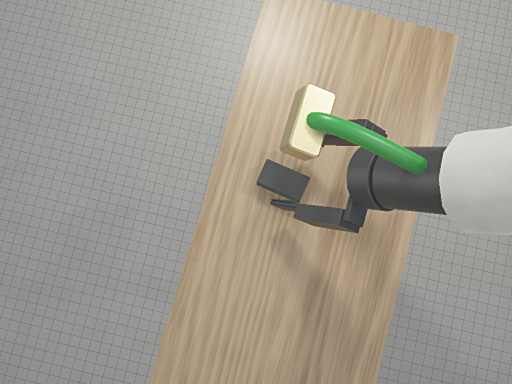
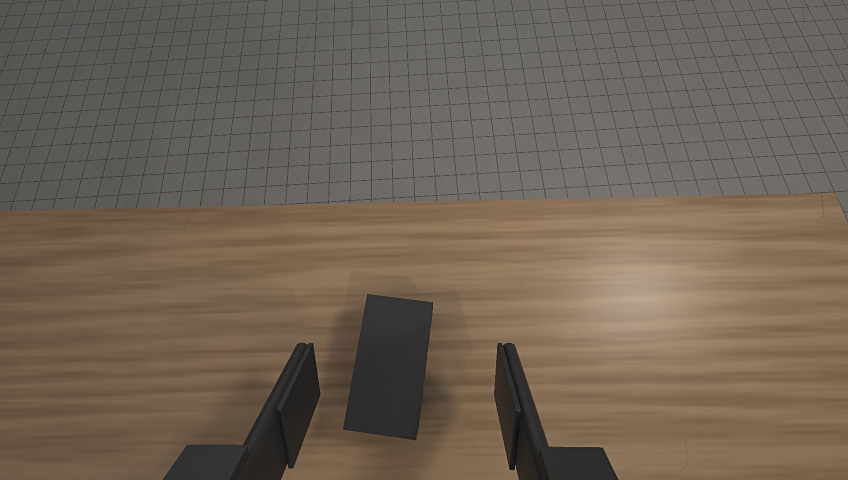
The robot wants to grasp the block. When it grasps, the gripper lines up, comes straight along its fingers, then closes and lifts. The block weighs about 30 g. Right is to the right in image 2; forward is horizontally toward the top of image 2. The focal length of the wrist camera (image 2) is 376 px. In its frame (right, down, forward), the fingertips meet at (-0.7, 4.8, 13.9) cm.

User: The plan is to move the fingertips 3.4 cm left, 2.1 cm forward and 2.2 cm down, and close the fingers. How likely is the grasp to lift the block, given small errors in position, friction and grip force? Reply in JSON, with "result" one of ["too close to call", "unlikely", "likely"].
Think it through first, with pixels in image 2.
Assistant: Open fingertips: (261, 320) and (408, 319)
Their height above the table: 1.1 cm
Way in: a finger hits the block at (407, 381).
Answer: {"result": "unlikely"}
